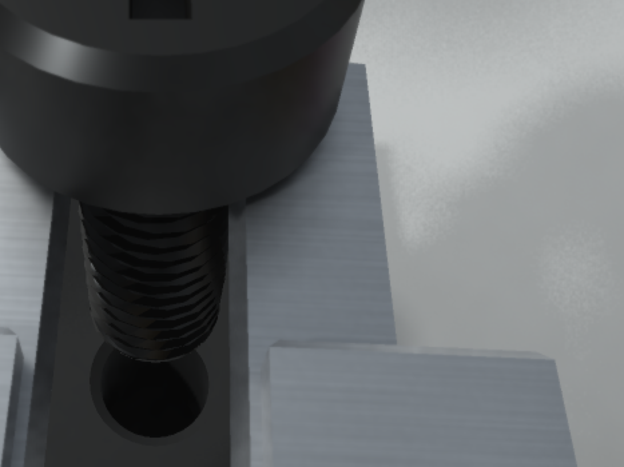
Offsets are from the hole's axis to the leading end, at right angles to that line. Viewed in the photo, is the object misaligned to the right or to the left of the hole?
Left
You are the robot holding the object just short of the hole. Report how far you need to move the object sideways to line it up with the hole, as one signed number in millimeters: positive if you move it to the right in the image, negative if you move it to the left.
+1.0 mm
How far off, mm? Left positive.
1.0 mm
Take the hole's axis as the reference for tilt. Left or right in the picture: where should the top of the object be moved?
Right
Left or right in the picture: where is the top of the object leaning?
Left
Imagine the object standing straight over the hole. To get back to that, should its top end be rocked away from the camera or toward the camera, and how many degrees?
Toward the camera, 6 degrees.
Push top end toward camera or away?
toward
